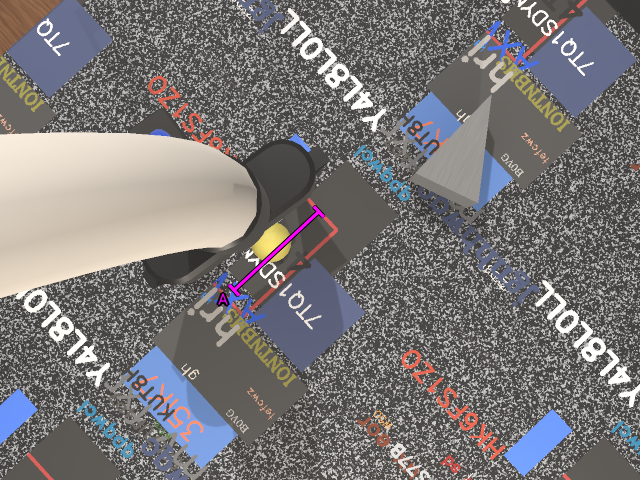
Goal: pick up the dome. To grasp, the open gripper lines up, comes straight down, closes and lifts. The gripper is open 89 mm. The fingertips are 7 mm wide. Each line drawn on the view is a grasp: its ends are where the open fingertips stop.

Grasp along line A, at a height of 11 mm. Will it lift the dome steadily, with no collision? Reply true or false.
false

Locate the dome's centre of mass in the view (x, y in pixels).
(270, 241)
